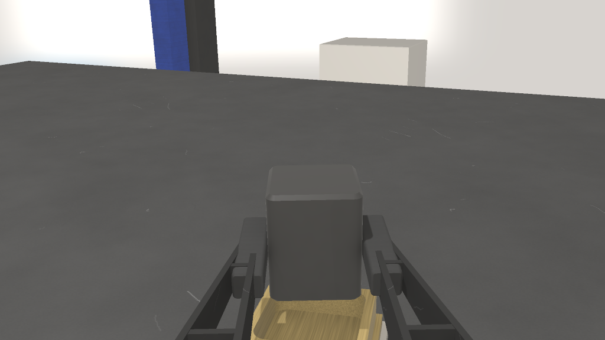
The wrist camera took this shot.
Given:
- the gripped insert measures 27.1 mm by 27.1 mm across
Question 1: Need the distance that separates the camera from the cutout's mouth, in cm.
17.8 cm
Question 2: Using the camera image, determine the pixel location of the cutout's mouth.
(311, 313)
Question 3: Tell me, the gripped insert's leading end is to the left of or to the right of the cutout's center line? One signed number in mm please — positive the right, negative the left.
1
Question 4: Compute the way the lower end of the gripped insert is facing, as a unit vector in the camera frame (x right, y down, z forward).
[0.02, 0.94, 0.34]
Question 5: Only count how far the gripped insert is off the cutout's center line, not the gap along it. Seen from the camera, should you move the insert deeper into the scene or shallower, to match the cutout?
Shallower
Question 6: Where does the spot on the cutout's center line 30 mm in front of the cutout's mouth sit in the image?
(310, 224)
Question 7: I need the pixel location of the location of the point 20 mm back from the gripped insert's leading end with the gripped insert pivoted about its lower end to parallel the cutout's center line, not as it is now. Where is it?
(313, 220)
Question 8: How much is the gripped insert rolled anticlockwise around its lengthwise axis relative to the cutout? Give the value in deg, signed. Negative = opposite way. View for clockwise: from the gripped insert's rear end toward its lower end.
13
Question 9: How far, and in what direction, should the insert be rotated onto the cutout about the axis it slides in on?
13 degrees clockwise
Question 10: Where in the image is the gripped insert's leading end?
(314, 278)
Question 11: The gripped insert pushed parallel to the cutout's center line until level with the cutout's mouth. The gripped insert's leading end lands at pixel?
(314, 300)
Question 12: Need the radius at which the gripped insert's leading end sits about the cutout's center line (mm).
7
